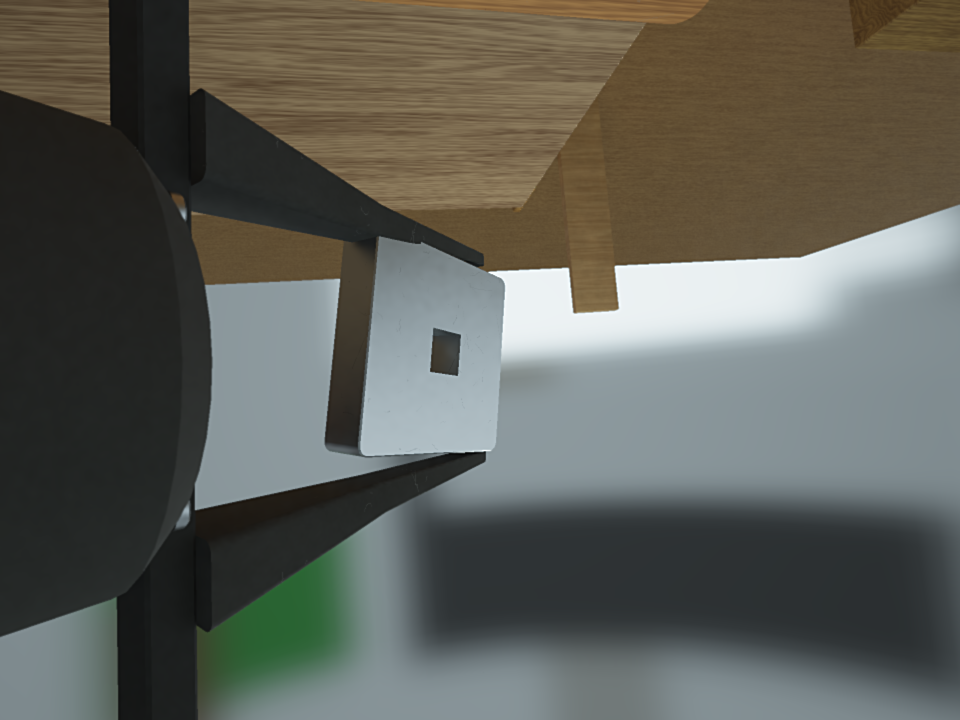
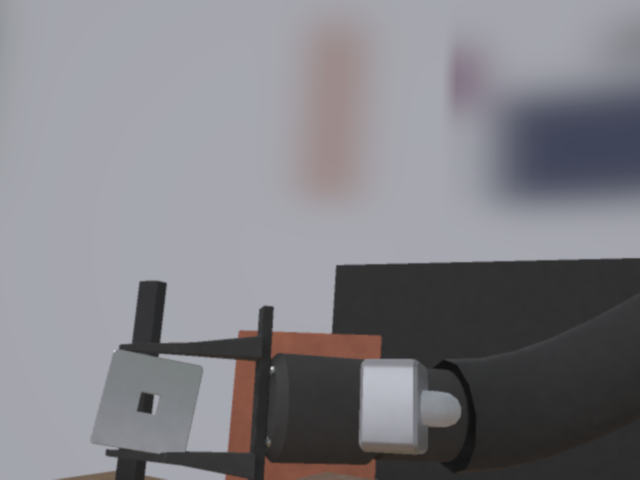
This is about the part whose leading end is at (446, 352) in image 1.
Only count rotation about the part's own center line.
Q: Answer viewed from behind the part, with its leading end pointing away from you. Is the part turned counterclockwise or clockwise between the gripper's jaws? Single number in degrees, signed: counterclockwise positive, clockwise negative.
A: +7
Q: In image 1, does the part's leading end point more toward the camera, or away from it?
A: Toward
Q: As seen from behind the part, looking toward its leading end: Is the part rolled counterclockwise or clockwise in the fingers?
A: Counterclockwise
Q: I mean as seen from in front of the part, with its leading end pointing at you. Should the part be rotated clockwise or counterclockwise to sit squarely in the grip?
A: Counterclockwise
